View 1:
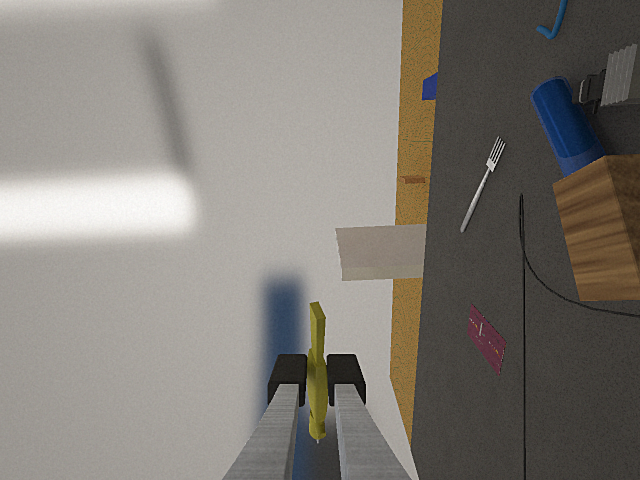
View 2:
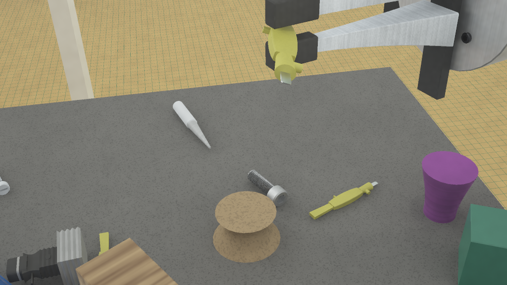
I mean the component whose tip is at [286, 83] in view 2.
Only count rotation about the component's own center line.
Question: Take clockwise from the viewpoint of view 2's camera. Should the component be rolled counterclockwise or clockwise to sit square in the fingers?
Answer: Counterclockwise
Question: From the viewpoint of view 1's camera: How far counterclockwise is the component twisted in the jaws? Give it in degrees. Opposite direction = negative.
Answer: 18
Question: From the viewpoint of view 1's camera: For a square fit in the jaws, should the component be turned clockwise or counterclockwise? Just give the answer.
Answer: Clockwise
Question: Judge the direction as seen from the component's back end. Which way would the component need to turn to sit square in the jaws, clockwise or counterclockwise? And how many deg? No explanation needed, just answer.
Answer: 18 degrees clockwise
